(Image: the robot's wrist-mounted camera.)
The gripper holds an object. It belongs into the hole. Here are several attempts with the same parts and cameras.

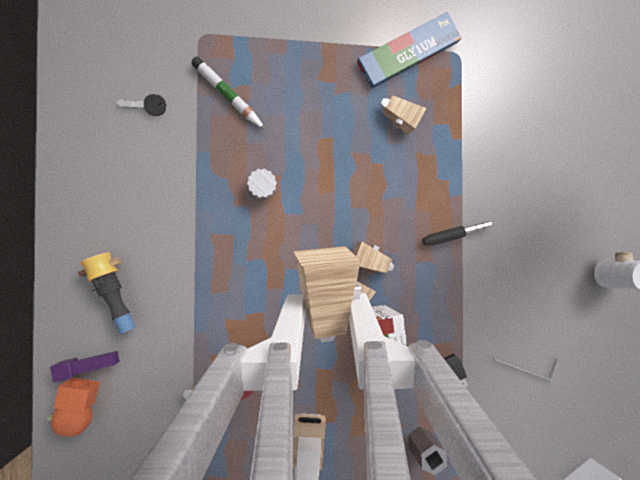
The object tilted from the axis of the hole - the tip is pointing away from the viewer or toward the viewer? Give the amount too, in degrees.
Away, 3°
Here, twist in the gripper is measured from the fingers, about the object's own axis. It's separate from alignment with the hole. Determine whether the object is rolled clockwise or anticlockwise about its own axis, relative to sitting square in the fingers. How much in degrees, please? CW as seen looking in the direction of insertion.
Anticlockwise, 15°
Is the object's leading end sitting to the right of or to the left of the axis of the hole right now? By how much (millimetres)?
Right, 4.9 mm

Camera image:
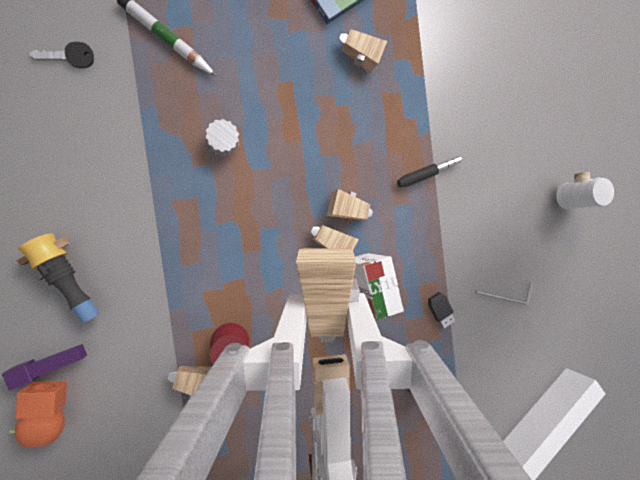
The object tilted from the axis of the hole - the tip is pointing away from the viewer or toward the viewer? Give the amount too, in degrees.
Toward, 2°
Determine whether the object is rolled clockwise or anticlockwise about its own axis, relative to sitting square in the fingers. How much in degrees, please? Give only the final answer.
0°
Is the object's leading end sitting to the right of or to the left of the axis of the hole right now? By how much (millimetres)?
Left, 1.5 mm
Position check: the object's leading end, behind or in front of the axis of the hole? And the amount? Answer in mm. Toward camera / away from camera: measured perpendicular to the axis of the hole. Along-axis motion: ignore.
Behind, 6.8 mm

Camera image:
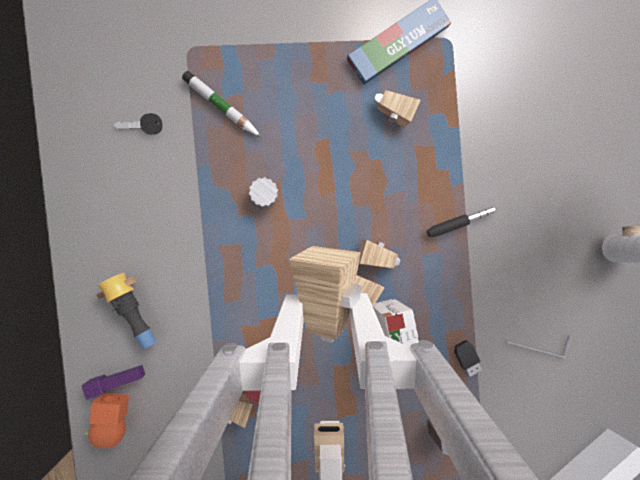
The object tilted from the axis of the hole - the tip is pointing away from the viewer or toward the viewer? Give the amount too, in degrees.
0°
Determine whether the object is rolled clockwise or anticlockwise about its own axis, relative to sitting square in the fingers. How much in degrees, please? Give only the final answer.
Clockwise, 27°
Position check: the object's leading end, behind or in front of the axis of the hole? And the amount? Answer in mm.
In front, 5.1 mm

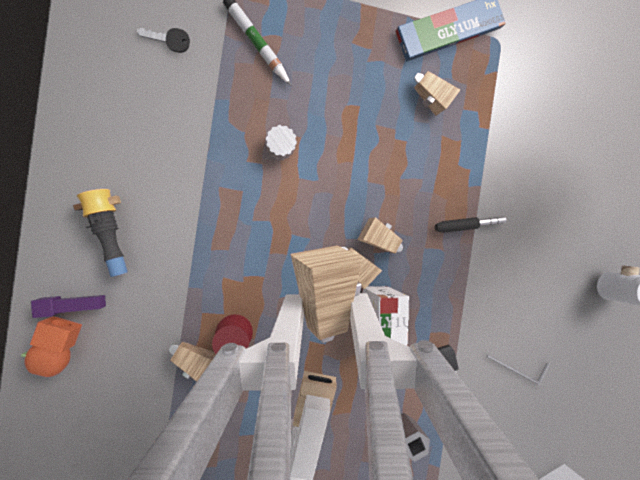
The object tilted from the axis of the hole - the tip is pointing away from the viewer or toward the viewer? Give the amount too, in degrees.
Away, 3°
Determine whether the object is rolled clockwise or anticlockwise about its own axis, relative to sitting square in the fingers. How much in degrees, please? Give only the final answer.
Anticlockwise, 28°
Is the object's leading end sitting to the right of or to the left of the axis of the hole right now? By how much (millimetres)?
Left, 1.0 mm
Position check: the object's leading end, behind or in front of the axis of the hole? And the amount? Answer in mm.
Behind, 5.4 mm

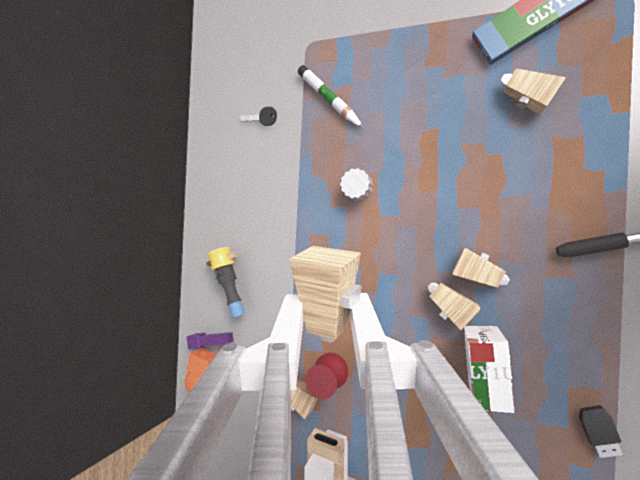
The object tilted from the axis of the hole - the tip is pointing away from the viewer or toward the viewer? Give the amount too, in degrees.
Away, 2°
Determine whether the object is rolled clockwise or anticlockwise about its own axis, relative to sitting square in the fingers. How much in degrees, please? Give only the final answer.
Clockwise, 28°
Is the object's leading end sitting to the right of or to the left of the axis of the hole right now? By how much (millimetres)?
Right, 0.5 mm
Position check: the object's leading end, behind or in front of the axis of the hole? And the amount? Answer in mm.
Behind, 12.5 mm

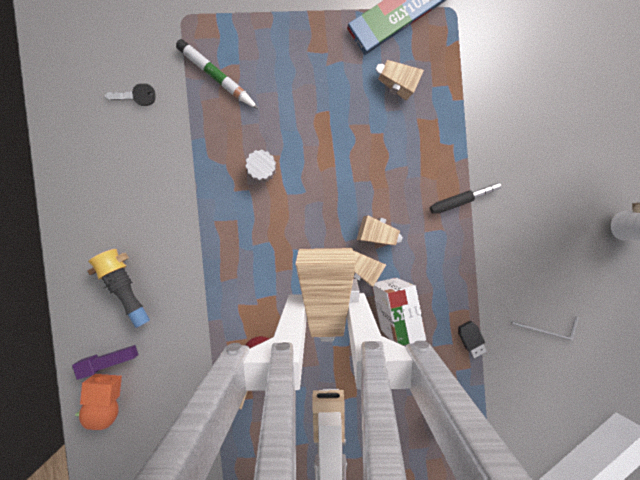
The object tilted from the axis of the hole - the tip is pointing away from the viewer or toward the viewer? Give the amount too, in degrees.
0°
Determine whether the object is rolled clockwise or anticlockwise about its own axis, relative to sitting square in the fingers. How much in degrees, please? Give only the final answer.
0°
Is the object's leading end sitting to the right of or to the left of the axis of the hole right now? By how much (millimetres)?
0.0 mm
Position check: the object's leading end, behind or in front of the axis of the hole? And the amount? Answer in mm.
0.0 mm

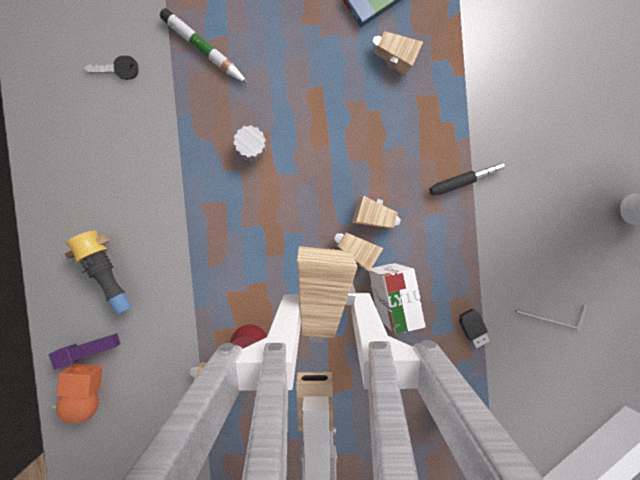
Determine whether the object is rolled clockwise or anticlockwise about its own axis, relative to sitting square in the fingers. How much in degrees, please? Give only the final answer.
Anticlockwise, 2°
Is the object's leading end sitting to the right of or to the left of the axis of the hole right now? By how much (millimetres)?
Right, 1.2 mm
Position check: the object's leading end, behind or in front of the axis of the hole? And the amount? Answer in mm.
Behind, 12.8 mm

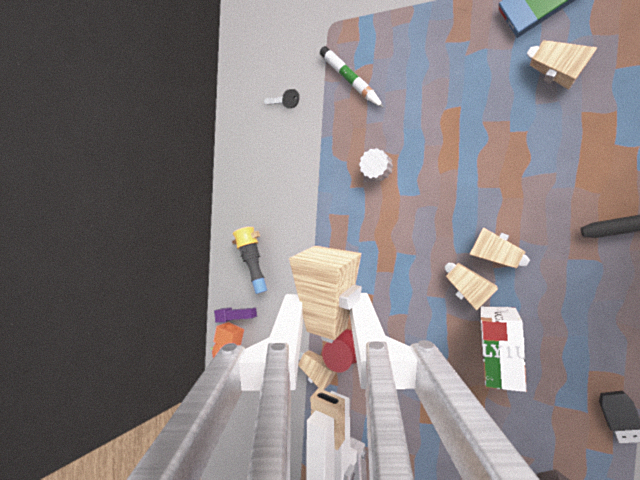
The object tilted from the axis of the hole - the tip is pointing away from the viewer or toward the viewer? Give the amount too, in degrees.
0°
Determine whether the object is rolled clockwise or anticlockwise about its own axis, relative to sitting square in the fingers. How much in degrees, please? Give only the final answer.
Clockwise, 31°
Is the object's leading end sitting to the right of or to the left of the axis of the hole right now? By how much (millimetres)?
0.0 mm
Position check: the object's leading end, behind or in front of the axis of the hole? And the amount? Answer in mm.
Behind, 0.2 mm
